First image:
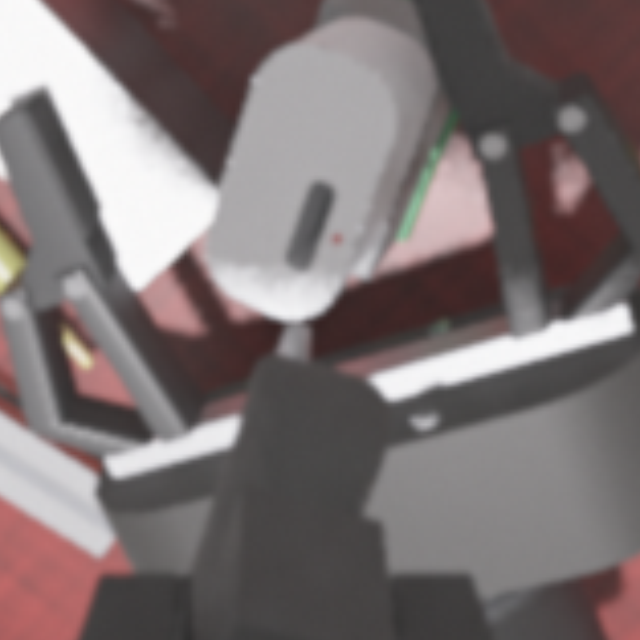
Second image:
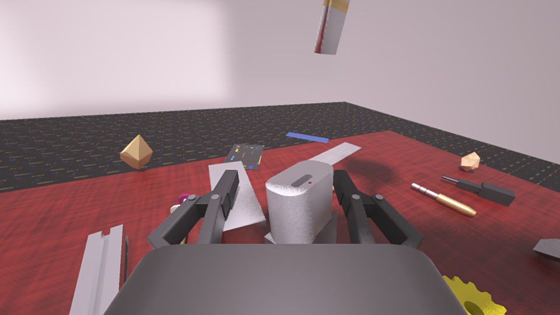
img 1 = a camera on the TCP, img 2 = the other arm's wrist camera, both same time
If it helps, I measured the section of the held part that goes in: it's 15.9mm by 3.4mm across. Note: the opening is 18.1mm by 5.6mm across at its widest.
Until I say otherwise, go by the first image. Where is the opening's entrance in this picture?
[310, 227]

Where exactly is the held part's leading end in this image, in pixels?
[284, 369]

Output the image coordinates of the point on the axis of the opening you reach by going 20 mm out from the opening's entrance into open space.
[281, 255]

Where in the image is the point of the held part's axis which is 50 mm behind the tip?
[284, 560]

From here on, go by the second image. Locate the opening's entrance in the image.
[302, 180]

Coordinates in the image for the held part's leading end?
[325, 53]

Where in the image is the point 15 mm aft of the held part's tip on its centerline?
[335, 9]

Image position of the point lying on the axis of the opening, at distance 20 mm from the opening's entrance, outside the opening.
[301, 149]

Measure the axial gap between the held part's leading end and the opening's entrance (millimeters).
65.7 mm

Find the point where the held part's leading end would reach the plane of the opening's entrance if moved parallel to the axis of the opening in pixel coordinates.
[322, 186]

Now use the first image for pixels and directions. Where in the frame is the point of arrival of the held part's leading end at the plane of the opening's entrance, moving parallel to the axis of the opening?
[379, 251]

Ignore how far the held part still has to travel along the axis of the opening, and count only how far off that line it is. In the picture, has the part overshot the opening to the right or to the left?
It has overshot to the right.

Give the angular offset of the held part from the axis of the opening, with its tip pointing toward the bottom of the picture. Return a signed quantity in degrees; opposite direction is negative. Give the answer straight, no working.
-6

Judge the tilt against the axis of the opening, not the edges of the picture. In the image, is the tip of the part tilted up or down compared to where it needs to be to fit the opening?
up

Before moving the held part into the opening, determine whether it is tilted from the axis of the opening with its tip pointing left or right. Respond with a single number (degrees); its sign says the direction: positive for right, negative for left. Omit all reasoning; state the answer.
-15

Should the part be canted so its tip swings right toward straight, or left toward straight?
Right

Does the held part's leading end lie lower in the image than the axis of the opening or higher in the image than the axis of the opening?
Lower

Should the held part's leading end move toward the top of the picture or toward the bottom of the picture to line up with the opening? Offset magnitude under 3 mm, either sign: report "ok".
Up

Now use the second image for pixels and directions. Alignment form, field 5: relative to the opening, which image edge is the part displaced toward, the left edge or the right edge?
Right edge

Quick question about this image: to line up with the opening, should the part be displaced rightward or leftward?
It should be displaced leftward.

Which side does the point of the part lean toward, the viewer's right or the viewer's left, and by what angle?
The viewer's left, 13°
